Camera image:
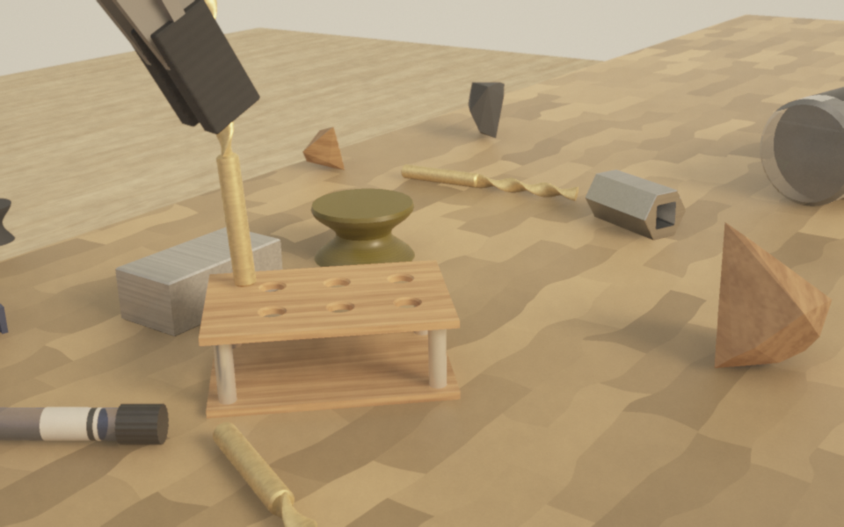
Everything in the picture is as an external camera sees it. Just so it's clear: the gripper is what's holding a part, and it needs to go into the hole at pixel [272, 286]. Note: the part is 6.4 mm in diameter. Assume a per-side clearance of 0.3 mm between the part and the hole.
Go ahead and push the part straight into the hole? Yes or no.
No. Tilt the part's rear end 3.3° to the right and 5.5° toward the viewer, pivoting on its leading end. Shift the part 8 mm to the right and 2 mm toward the viewer. Then slide it straight in.

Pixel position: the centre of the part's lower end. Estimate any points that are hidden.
(245, 284)

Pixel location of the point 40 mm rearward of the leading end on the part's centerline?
(226, 150)

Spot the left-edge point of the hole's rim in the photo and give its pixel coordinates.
(260, 287)

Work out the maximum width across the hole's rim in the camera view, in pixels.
24 px

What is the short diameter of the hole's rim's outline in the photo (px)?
9 px

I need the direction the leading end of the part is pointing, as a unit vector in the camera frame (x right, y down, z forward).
[0.09, 0.96, 0.27]

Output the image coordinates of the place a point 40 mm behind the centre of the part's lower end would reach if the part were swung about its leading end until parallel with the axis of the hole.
(234, 151)

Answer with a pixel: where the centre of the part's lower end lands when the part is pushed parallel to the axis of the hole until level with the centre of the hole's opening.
(245, 285)

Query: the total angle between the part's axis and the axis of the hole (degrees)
6.4°
